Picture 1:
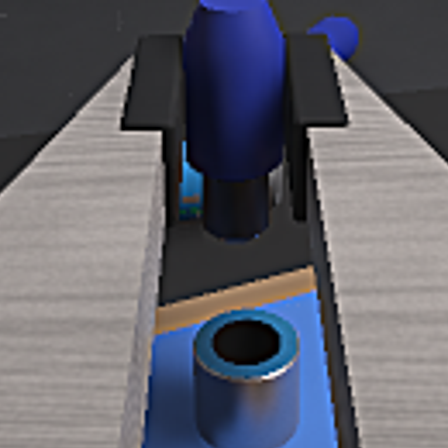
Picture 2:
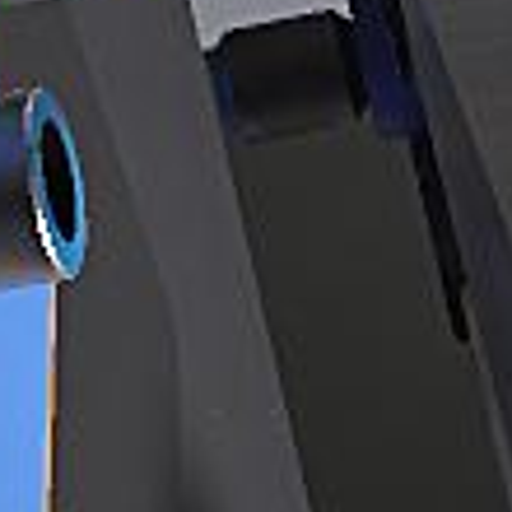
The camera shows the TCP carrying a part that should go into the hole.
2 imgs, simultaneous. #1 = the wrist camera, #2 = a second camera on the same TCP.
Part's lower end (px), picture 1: [236, 229]
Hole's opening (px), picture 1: [246, 342]
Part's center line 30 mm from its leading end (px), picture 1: [233, 65]
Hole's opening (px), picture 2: [58, 180]
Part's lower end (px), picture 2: [220, 91]
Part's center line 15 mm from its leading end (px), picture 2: [371, 59]
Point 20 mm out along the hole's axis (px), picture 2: [270, 137]
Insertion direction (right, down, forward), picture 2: [-0.98, 0.21, 0.05]
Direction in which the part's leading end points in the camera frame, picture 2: [-0.98, 0.21, 0.05]
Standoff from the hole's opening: 15.4 mm
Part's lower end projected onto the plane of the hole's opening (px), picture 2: [67, 122]
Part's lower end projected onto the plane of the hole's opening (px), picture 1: [237, 307]
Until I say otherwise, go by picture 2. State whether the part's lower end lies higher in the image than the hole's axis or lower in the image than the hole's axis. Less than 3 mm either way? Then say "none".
Higher
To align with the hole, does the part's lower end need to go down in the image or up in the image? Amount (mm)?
Down, 5.2 mm
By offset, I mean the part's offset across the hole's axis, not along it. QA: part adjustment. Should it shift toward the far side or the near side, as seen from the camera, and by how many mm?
Near side, 7.5 mm
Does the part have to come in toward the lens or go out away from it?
in
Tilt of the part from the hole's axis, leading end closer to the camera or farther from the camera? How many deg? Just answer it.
0 deg
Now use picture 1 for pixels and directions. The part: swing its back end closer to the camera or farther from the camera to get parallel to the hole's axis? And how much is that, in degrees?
0 deg
